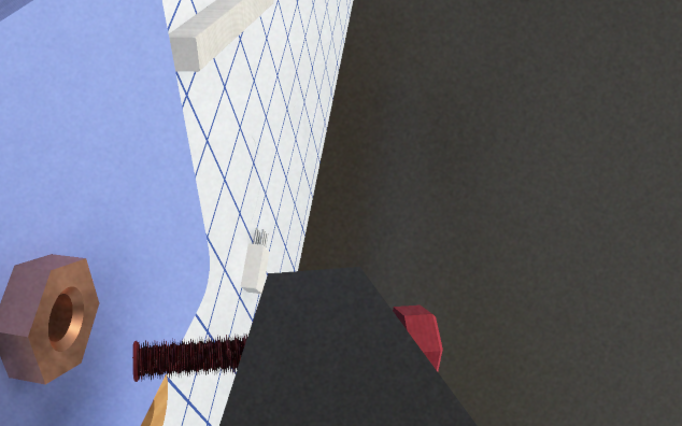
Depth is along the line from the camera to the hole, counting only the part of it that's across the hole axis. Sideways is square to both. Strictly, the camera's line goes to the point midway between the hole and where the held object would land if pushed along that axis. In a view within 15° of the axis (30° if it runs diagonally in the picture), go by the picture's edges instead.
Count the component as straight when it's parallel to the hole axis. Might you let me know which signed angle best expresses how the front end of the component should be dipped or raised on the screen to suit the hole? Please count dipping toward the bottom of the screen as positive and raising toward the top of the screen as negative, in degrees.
-13°
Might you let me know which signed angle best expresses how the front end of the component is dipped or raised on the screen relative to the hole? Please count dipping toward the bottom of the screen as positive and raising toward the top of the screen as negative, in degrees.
+13°
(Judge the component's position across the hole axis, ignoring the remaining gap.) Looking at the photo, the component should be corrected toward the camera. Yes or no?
Yes
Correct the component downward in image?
No
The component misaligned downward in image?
Yes
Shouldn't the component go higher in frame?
Yes
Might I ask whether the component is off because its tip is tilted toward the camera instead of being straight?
Yes
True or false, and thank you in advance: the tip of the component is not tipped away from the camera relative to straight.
True
